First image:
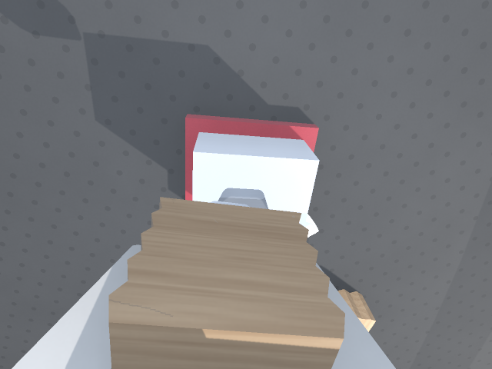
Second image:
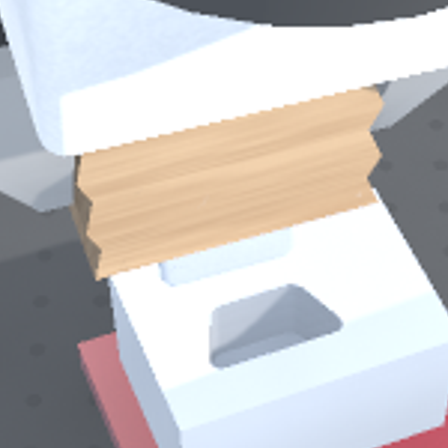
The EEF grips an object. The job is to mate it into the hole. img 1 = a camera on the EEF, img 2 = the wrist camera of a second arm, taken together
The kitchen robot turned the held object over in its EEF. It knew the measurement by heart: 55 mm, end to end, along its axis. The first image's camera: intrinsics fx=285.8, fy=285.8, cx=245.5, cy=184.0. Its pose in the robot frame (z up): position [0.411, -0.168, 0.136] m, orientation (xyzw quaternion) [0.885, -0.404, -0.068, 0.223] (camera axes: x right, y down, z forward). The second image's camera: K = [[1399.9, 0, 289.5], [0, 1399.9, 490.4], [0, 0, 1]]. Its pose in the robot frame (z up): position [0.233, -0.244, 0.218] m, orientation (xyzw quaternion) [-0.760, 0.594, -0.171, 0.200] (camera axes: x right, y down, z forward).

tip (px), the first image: (228, 214)
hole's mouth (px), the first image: (242, 201)
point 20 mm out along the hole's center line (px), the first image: (245, 230)
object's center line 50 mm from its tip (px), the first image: (224, 342)
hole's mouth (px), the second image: (267, 322)
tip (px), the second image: (221, 249)
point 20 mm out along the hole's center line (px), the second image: (268, 241)
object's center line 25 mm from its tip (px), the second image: (211, 128)
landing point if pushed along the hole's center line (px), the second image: (223, 315)
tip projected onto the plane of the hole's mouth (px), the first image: (228, 192)

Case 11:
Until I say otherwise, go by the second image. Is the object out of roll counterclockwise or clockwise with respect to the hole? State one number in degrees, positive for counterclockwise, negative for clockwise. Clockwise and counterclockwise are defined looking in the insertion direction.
-3

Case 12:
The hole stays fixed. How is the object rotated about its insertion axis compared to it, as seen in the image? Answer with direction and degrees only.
clockwise 3 degrees

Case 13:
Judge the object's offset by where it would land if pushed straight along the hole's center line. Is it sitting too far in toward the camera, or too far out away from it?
Too far out away from it

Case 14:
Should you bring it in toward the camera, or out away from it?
In toward the camera

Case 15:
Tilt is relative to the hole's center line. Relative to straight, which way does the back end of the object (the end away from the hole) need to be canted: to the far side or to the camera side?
Camera side

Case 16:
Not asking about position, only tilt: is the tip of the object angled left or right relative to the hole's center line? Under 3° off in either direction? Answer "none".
none

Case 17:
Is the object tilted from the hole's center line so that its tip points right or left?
right

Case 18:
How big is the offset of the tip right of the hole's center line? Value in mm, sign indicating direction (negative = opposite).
-7.2

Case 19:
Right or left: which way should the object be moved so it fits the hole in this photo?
right

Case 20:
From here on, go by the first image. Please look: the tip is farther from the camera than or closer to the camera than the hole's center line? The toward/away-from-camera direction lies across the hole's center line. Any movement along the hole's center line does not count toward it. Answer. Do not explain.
closer

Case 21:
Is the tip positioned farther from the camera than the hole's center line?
no
